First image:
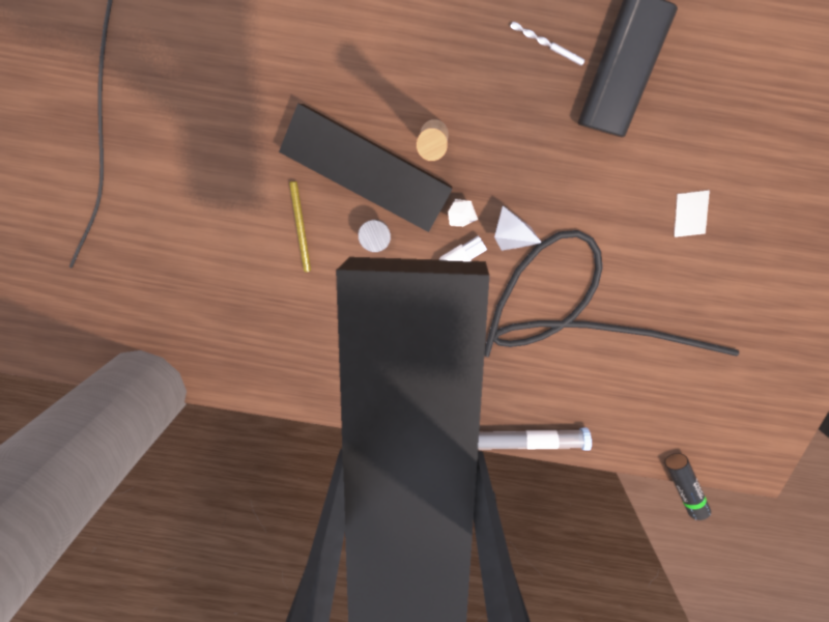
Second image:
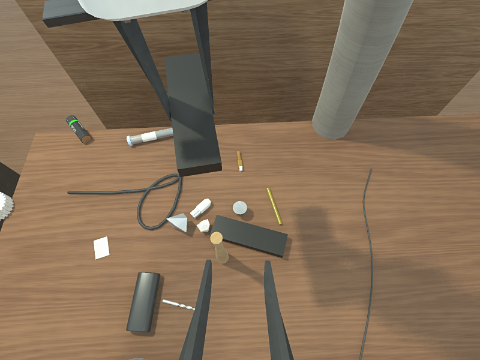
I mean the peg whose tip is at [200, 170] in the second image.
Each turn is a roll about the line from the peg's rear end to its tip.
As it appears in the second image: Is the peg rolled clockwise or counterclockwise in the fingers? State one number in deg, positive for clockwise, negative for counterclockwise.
4

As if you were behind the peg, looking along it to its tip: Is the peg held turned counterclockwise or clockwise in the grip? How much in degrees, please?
4° counterclockwise
